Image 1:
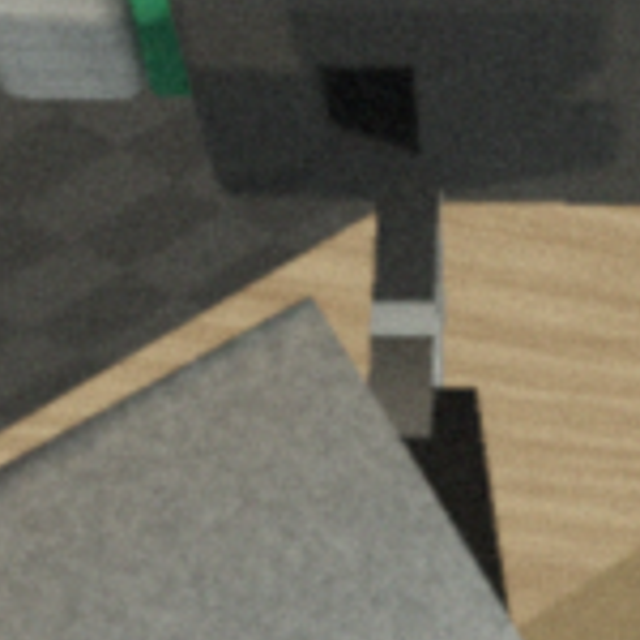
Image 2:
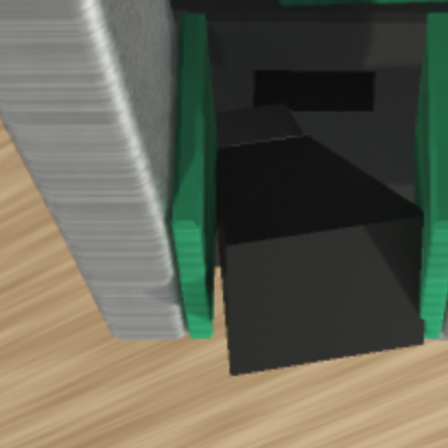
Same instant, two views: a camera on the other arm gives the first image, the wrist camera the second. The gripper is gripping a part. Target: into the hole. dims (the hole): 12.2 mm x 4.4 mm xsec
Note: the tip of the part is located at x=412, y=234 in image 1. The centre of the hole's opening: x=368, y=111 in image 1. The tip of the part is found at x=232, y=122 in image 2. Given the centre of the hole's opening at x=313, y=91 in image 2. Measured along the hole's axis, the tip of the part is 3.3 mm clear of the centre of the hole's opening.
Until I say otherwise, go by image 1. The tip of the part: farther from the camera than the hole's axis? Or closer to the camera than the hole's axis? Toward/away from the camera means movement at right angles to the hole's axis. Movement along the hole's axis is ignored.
farther

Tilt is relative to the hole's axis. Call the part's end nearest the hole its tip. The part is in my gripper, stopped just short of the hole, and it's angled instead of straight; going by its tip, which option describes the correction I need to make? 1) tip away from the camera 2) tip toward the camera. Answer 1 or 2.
2

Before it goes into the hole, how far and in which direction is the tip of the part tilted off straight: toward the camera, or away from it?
17° away from the camera

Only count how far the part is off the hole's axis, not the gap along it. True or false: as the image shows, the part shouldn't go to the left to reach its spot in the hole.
False

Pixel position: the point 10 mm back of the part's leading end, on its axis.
x=405, y=418

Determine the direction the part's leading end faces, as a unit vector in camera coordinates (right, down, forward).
[0.03, -0.88, 0.48]

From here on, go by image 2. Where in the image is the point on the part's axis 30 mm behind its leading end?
x=317, y=277

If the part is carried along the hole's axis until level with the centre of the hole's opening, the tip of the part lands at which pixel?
x=234, y=107

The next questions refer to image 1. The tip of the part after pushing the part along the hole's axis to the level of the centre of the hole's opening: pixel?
x=414, y=166
